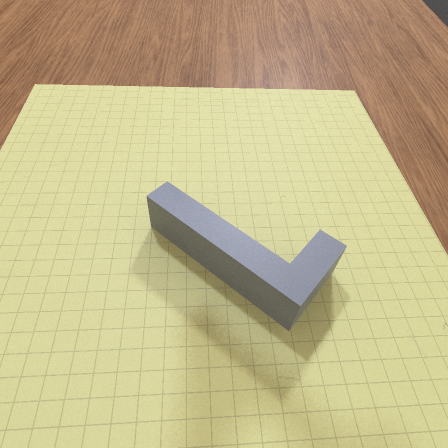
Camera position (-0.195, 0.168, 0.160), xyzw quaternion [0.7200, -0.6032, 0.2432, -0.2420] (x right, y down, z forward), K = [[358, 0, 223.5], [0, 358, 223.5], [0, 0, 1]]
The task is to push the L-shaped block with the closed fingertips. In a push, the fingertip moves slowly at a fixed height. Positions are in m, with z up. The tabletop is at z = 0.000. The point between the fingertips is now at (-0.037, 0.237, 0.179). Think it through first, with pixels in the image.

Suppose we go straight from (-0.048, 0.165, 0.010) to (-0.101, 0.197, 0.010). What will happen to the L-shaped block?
Center of mass: (243, 255)
Path: (251, 199) to (176, 265)
Looking along the push, its line passes 0.021 m right of the center of mass.
Pushing on the right turns it counterclockwise.
Answer: It slides, and turns counterclockwise by about 40° (seen from above).
